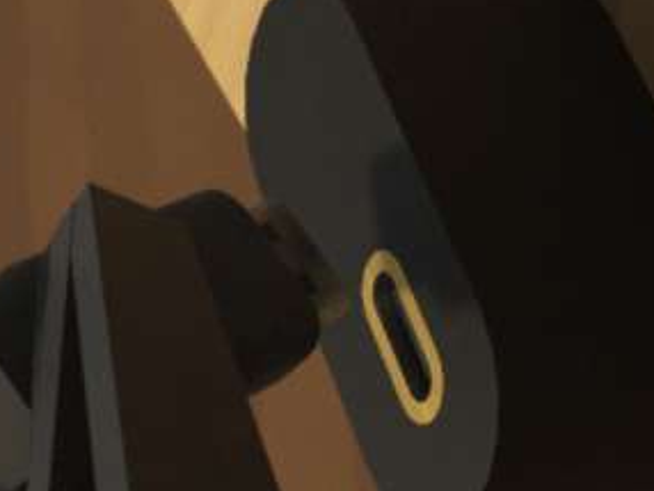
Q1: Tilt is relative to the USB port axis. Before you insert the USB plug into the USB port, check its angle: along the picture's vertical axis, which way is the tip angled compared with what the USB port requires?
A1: Up
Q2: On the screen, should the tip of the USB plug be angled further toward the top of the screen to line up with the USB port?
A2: No
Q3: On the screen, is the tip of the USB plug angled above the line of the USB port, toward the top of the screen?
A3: Yes
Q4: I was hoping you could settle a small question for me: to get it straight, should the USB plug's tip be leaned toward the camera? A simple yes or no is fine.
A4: Yes
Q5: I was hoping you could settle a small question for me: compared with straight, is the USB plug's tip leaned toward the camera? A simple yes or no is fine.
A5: No
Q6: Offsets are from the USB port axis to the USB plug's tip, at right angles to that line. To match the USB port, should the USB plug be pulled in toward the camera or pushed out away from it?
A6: Pulled in
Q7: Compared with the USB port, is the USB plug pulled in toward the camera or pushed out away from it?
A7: Pushed out
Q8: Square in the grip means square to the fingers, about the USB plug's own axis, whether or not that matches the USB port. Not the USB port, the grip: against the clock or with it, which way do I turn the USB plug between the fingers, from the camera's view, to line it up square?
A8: against
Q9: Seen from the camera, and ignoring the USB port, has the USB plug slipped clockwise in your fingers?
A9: Yes
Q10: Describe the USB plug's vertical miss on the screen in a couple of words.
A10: Too far up
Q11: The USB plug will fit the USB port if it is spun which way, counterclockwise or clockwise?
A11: counterclockwise
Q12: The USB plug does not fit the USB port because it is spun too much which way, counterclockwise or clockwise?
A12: clockwise
